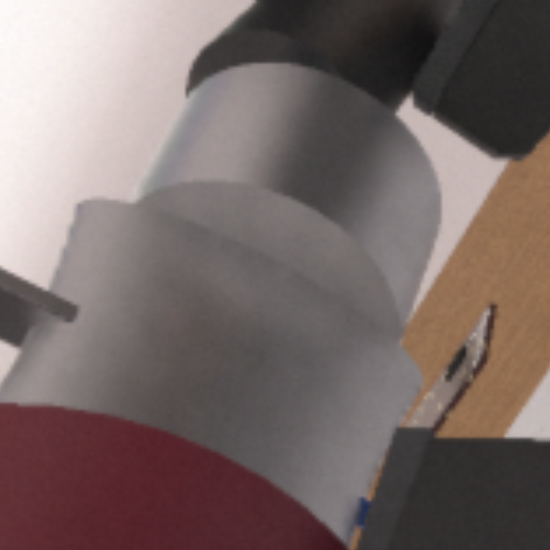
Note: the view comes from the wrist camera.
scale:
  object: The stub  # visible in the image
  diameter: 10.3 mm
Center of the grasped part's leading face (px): (310, 179)
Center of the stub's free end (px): (268, 123)
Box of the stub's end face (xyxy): [203, 61, 332, 183]
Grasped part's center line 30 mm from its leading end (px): (163, 512)
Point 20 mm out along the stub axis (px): (149, 253)
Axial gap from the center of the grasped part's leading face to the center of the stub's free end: 2.6 mm
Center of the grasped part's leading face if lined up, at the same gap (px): (254, 137)
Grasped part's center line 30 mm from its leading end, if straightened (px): (127, 408)
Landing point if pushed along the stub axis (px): (322, 164)

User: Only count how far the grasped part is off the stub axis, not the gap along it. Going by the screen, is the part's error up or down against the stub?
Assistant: The error is down on the screen.

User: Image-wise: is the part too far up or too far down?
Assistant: Too far down

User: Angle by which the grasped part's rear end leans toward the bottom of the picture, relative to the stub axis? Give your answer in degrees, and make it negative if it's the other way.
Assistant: +12

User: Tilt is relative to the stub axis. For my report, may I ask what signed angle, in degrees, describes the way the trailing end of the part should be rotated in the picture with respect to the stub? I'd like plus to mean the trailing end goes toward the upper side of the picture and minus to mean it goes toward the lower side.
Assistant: +12°
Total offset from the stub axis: 3.6 mm
